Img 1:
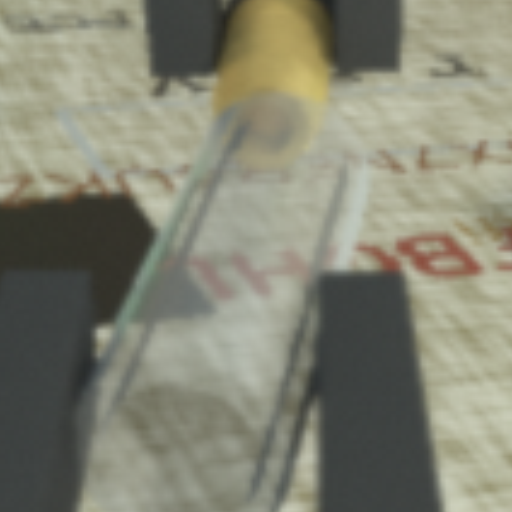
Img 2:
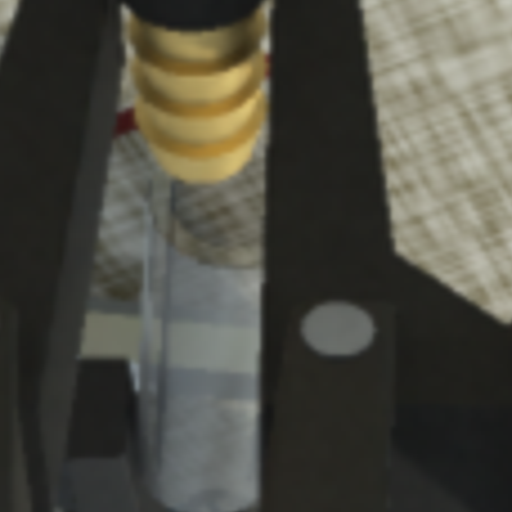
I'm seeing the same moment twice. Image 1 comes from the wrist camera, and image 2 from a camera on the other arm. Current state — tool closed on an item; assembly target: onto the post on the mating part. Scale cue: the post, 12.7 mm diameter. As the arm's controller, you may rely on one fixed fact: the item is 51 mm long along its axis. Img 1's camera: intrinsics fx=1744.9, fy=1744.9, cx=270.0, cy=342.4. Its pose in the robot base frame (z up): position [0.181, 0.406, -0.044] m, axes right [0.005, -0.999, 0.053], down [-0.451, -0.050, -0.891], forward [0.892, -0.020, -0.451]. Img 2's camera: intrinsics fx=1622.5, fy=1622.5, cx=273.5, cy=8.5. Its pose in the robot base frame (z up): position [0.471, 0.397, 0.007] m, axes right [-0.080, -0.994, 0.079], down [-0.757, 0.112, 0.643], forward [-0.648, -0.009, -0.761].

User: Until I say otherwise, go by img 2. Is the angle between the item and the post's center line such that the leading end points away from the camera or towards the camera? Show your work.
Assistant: Leading end at [233, 197]
50 mm back along its center line: [207, 447]
If it were straight, that would be at [239, 432]
The difference has a component of 14.0 px towards the camera
At about 7.29 px/mm, that's 14.0 / 7.29 = 1.9 mm
Its rear end leans asin(1.9 / 50) = 2° that way, so its leading end points away from the camera
Final answer: away
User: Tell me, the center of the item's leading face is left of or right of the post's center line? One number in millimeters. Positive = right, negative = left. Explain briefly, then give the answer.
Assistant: Leading end at [233, 197], post at [202, 142]
Gap along the axis ≈ 9.4 mm
Pushed straight on, it lands at [231, 141]
Its miss has a component of 28.8 px right
Scale that way ≈ 10.1 px/mm
Offset = 28.8 / 10.1 = 2.9 mm
Final answer: +2.9
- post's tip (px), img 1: [264, 129]
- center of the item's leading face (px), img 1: [284, 172]
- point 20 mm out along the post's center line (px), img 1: [246, 222]
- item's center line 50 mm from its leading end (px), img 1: [183, 448]
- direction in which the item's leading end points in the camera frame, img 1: [0.16, -0.51, 0.84]
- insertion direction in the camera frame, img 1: [0.08, -0.55, 0.83]
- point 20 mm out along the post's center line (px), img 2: [208, 256]
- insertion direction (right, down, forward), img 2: [0.00, -0.68, -0.74]
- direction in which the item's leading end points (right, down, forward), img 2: [0.08, -0.71, -0.70]
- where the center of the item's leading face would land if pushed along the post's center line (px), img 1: [290, 130]
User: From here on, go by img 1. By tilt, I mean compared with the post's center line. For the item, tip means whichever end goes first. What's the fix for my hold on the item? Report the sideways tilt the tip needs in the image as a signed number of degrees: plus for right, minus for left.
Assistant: -5°
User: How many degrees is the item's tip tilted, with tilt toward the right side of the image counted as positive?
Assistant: 5°
